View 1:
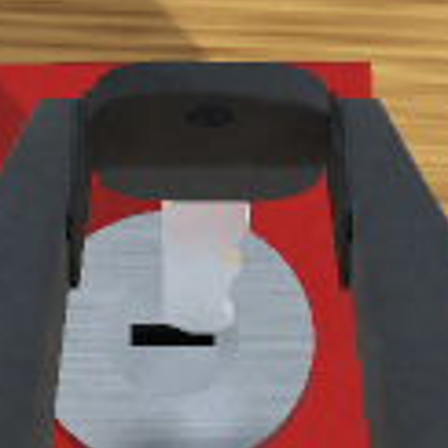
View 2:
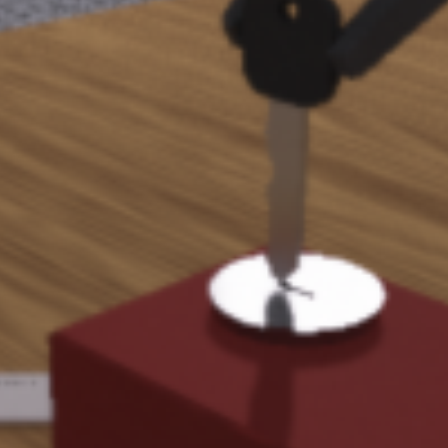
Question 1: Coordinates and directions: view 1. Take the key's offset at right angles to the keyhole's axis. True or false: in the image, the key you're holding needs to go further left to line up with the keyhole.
True

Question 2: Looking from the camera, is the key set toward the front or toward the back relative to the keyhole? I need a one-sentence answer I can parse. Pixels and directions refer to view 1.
It is set toward the back.

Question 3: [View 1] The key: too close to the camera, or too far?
Too far

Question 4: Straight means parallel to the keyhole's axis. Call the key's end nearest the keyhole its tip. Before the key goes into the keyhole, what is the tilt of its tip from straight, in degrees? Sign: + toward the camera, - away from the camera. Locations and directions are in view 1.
-1.6°

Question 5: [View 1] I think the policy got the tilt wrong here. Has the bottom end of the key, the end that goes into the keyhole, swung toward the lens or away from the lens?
away
